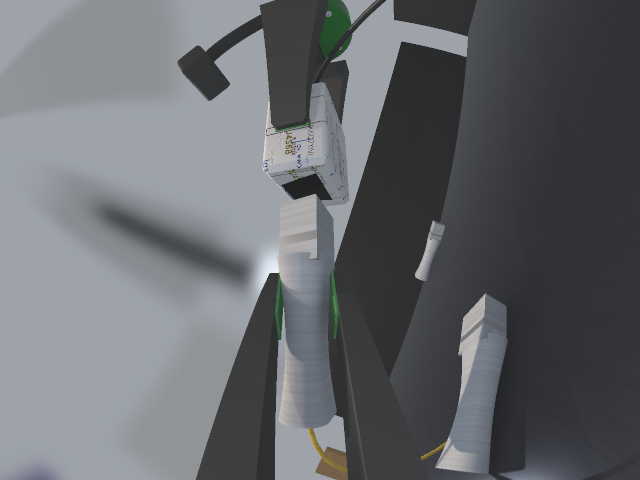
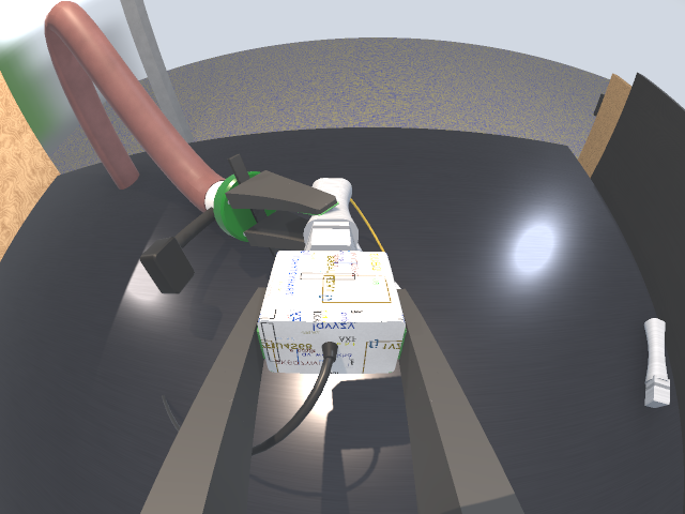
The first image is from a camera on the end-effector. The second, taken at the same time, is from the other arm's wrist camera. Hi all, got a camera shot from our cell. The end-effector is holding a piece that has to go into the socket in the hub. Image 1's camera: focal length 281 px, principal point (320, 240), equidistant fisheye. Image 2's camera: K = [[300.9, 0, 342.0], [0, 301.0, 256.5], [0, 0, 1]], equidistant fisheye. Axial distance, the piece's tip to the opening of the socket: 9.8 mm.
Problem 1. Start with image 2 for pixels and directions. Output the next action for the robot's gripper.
It's lined up and straight, so guide it straight in.
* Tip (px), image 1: (306, 208)
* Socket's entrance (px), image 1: (306, 190)
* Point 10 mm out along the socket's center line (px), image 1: (306, 208)
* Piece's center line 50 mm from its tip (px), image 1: (307, 311)
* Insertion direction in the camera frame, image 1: [-0.02, -0.97, 0.26]
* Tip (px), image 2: (330, 260)
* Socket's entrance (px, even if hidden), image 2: (330, 271)
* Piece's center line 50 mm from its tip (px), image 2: (331, 218)
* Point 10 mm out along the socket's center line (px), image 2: (330, 260)
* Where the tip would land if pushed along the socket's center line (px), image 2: (330, 271)
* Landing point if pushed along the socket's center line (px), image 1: (306, 190)
